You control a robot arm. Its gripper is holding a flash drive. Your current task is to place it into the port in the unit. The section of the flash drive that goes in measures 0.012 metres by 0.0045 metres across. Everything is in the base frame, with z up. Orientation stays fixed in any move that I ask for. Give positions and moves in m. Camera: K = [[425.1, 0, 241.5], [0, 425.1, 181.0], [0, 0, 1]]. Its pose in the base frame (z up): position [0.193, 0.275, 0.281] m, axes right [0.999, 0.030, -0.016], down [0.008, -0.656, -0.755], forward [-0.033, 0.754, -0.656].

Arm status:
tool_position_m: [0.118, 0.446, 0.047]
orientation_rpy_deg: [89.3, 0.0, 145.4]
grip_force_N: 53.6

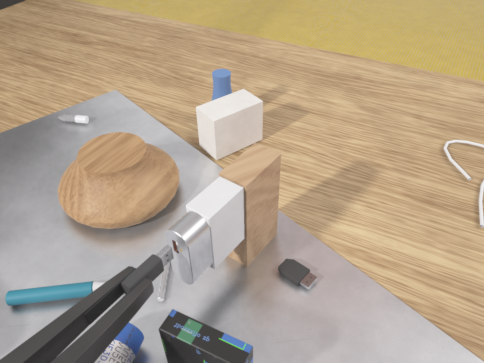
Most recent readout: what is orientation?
[89.3, 0.0, 145.4]
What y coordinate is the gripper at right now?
0.446
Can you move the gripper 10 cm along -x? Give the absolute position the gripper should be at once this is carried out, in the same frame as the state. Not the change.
[0.018, 0.446, 0.047]
